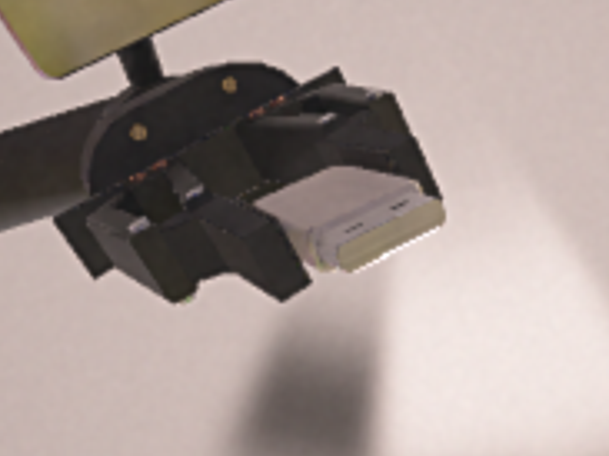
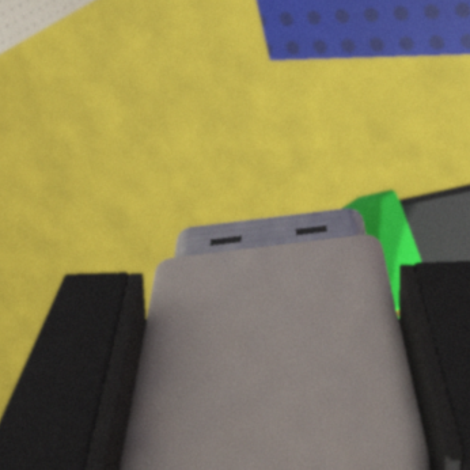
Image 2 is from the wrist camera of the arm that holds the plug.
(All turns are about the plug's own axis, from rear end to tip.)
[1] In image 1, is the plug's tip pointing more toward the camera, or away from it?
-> Toward
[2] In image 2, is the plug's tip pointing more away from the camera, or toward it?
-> Away
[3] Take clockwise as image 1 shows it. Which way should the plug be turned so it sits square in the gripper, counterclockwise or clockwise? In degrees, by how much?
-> 6° counterclockwise
